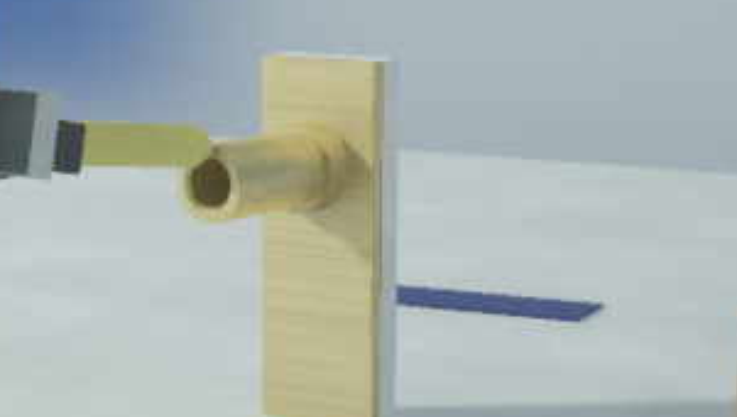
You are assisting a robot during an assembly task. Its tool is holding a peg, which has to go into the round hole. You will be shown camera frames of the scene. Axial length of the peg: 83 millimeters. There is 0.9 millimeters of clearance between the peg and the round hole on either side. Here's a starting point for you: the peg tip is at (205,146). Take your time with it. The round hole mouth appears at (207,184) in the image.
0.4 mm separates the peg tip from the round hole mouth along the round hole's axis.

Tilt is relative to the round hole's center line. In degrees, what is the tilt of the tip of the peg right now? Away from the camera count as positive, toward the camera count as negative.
+3.0°
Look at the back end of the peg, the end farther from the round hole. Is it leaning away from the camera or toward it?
Toward it
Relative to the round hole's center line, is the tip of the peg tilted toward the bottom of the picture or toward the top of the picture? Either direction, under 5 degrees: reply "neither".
Down
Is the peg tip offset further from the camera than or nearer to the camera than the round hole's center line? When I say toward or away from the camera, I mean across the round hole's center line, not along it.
Nearer
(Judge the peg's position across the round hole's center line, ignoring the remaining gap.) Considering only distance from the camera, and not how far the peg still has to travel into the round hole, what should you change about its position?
Move it farther from the camera
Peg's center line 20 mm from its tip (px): (151,145)
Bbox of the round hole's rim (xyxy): [187, 158, 227, 209]
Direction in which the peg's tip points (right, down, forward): [0.65, 0.00, 0.76]
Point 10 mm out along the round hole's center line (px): (179,189)
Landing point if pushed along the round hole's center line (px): (207,145)
